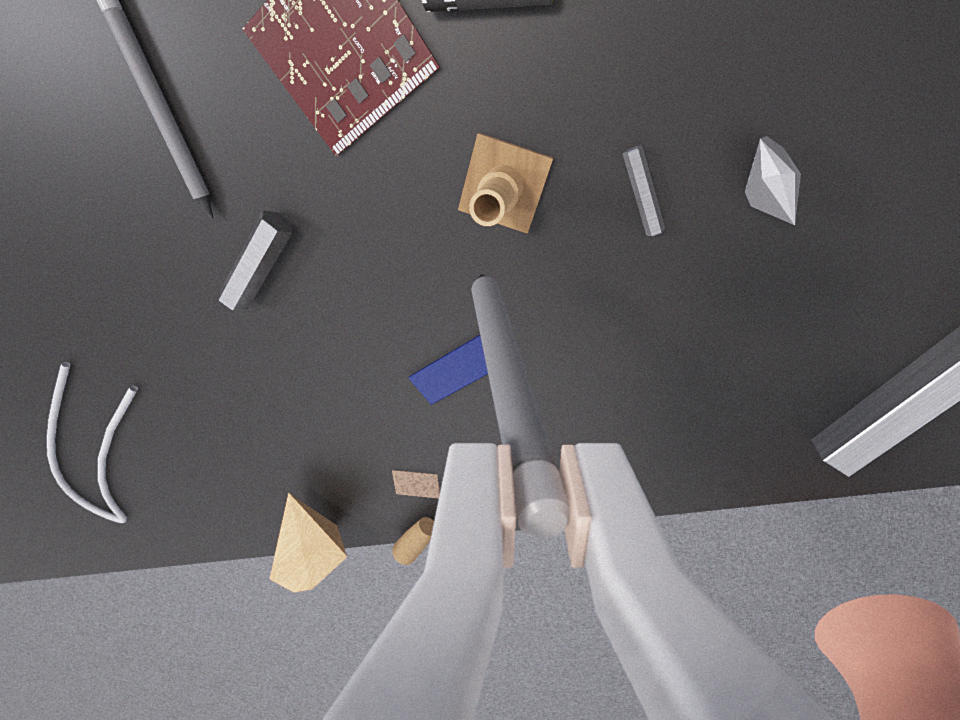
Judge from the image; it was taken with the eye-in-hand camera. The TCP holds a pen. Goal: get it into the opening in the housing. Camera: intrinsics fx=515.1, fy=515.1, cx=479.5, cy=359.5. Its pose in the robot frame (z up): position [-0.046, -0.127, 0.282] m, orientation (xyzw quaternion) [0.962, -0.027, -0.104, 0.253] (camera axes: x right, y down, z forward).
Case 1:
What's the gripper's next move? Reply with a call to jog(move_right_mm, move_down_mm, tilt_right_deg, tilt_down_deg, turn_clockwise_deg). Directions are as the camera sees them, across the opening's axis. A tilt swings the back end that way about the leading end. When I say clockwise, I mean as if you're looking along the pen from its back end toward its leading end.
jog(-5.8, -11.0, -16, 0, 0)
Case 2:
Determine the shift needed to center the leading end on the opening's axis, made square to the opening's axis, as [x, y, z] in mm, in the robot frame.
[-4.6, 11.6, 0.0]
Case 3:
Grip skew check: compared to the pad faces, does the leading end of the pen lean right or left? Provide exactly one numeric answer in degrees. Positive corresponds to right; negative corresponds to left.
-5
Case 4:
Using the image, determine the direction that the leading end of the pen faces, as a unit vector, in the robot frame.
[-0.27, 0.03, -0.96]
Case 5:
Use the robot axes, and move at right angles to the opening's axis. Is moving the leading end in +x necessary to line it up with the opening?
no
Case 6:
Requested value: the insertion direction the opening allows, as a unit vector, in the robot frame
[0.00, 0.00, -1.00]
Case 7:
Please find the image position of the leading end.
(481, 274)
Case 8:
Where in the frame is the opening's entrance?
(486, 208)
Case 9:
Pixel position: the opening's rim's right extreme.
(500, 208)
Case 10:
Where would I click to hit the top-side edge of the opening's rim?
(487, 194)
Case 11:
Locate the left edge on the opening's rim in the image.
(473, 207)
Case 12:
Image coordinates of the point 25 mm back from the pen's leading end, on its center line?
(489, 305)
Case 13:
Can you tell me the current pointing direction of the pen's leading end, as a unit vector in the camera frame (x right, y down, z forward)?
[-0.09, -0.50, 0.86]
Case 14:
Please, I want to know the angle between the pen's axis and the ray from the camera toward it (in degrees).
21
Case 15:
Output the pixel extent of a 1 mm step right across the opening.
2.5
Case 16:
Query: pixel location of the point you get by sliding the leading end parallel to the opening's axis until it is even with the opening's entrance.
(501, 236)
